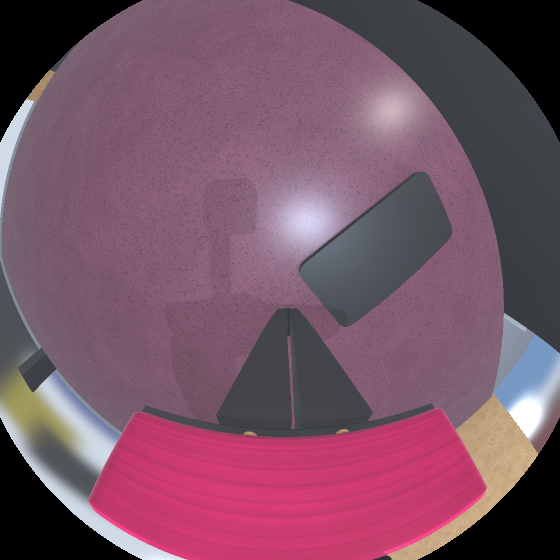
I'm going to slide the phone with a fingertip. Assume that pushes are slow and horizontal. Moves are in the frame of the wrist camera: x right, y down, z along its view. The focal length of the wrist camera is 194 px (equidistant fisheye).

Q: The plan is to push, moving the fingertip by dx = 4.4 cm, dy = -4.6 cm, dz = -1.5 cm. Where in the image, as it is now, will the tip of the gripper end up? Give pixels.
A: (341, 261)

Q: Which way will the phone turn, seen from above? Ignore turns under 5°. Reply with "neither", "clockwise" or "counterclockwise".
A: clockwise

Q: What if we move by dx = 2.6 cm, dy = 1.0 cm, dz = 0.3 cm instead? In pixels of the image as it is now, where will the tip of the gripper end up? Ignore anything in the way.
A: (315, 324)

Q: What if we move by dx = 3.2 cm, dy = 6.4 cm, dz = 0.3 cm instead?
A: (319, 376)
